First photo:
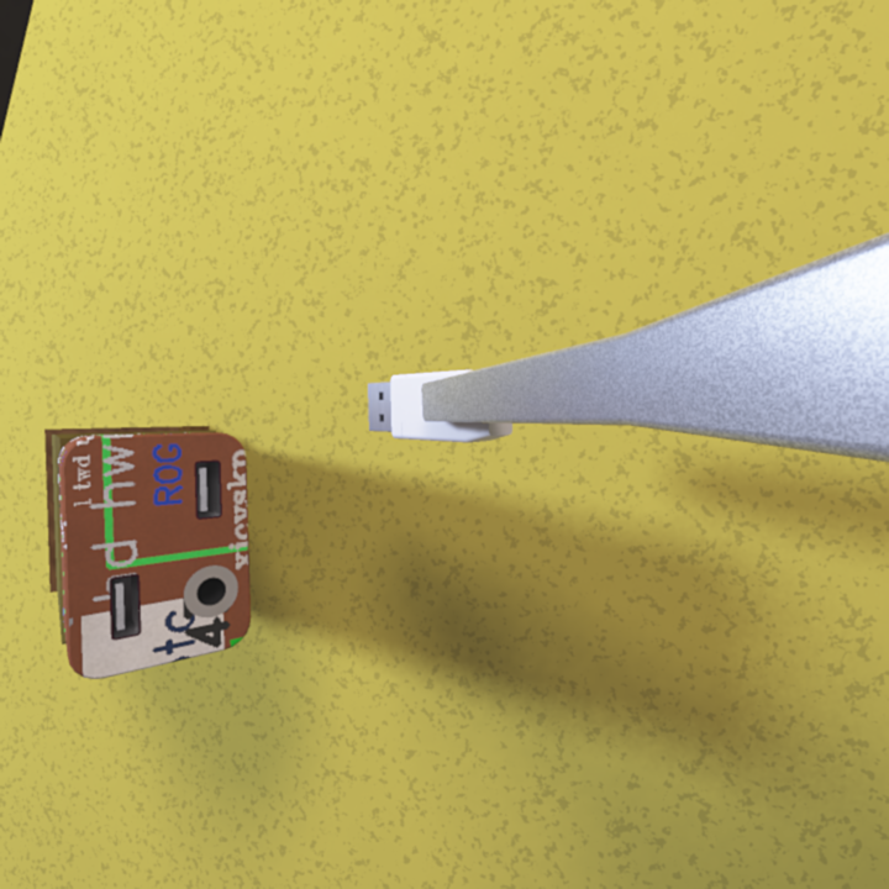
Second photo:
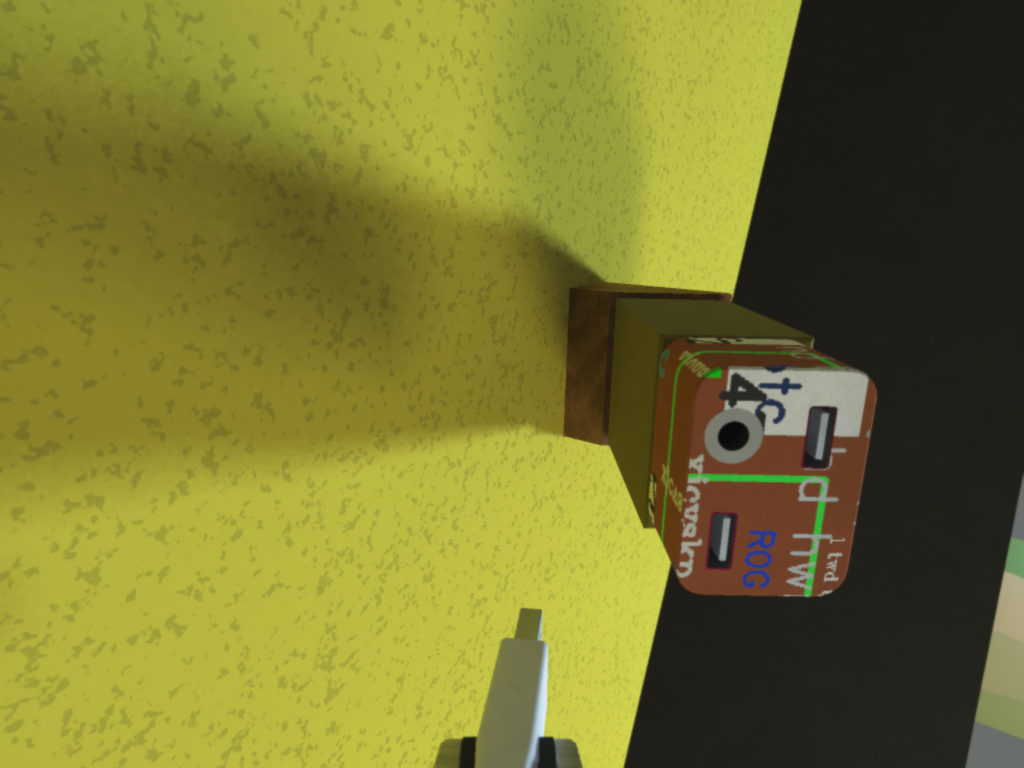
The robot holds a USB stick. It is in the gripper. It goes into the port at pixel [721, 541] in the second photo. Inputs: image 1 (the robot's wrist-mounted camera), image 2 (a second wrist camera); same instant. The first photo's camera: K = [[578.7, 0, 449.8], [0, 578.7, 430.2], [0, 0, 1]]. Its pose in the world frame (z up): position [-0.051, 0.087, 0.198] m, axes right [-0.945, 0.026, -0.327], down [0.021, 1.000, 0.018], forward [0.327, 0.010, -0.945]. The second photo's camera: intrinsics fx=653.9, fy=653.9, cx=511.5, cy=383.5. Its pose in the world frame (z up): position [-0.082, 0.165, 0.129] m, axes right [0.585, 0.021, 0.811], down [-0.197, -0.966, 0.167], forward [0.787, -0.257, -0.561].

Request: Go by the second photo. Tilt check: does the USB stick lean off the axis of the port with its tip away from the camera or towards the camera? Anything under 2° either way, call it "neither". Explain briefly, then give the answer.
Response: Tip at (531, 634)
30 mm back along its center line: (511, 745)
If it were straight, that would be at (536, 753)
The difference has a component of 12.1 px towards the camera
At about 5.28 px/mm, that's 12.1 / 5.28 = 2.3 mm
Its rear end leans asin(2.3 / 30) = 4° that way, so its tip points away from the camera
Answer: away
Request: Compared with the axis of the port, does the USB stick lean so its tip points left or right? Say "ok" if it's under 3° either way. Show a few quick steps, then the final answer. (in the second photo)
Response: Tip at (531, 634)
30 mm back along its center line: (511, 745)
If it were straight, that would be at (536, 753)
The difference has a component of 21.6 px left
At about 6.22 px/mm, that's 21.6 / 6.22 = 3.5 mm
Its rear end leans asin(3.5 / 30) = 7° that way, so its tip points right
Answer: right
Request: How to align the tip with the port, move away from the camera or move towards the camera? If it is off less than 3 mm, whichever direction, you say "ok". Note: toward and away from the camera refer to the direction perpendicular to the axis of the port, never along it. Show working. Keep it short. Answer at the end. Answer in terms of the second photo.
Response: The second photo: tip at (531, 634), port at (721, 541)
The first photo: tip at (375, 407), port at (208, 489)
Let g be the gap along the axis, d the offset away from the second photo's camera, and s the offset to the right in the second photo
s ≈ -42.7 mm
In the second photo it looks -2.3 mm out along the axis: 0.54 g + 0.81 d + 0.23 s = -2.3
In the first photo it looks 29.1 mm out along the axis: 0.23 g - 0.66 d - 0.72 s = 29.1
Solving: g = 6.7 mm, d = 4.8 mm
Answer: towards
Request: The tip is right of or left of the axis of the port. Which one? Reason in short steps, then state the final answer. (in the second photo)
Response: Tip at (531, 634), port at (721, 541)
Gap along the axis ≈ 6.7 mm
Pushed straight in, it lands at (530, 614)
Its miss has a component of 204.5 px left
Scale that way ≈ 4.79 px/mm
Offset = 204.5 / 4.79 = 42.7 mm
Answer: left
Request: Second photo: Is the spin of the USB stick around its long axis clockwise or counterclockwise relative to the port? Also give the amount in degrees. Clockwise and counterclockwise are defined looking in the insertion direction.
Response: counterclockwise, 1°
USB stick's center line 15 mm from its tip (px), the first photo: (412, 406)
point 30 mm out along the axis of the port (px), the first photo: (246, 502)
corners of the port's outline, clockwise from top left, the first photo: (196, 462), (218, 461), (220, 515), (197, 518)
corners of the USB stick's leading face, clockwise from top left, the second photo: (520, 606), (542, 608), (541, 661), (519, 659)
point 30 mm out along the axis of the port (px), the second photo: (779, 632)
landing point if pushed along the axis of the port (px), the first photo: (363, 408)
